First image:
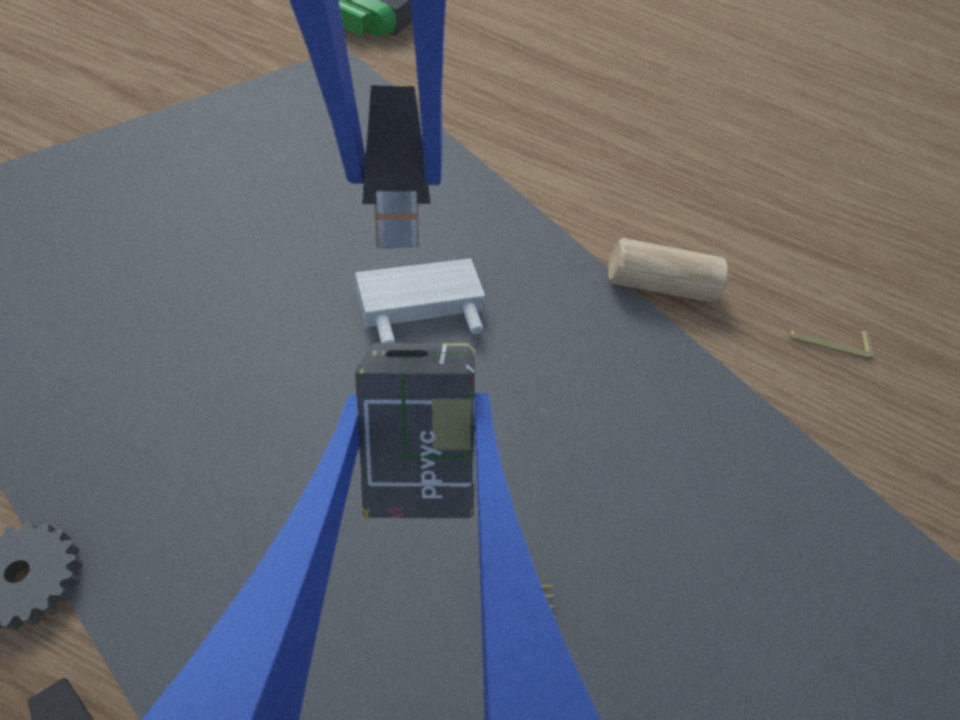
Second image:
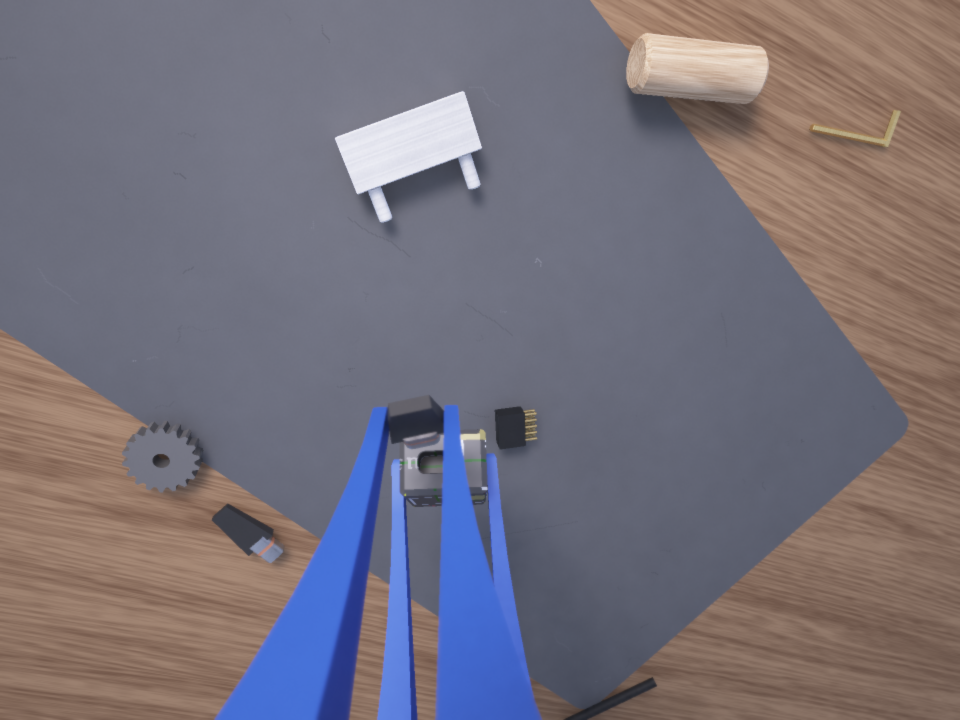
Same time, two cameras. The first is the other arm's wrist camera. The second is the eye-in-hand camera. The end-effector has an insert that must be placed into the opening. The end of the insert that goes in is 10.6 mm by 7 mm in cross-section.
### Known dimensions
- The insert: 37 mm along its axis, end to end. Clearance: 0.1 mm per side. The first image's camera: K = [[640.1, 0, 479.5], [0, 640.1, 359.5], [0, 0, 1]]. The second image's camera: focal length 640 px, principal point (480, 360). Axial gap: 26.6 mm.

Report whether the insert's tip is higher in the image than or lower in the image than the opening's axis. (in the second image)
higher

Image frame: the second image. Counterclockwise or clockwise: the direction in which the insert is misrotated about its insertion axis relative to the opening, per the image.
counterclockwise

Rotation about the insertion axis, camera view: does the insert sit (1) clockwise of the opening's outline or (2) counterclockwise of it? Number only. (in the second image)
2

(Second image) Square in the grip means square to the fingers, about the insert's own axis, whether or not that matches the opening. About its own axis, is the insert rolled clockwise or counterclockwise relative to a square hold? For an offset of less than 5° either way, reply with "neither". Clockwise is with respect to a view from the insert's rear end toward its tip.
counterclockwise

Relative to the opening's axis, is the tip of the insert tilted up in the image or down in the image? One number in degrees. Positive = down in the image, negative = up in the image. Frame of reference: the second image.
0.0

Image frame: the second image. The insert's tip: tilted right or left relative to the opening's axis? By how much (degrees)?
0.0°
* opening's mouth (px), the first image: (406, 352)
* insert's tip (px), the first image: (397, 246)
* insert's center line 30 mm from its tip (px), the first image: (393, 118)
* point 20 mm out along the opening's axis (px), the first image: (404, 275)
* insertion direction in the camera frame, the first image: [-0.01, 0.95, 0.30]
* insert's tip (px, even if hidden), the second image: (421, 435)
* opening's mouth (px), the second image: (434, 461)
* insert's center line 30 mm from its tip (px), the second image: (412, 412)
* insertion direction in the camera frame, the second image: [-0.01, 0.31, 0.95]
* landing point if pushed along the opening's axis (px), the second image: (428, 451)
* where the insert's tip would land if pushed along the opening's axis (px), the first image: (400, 348)
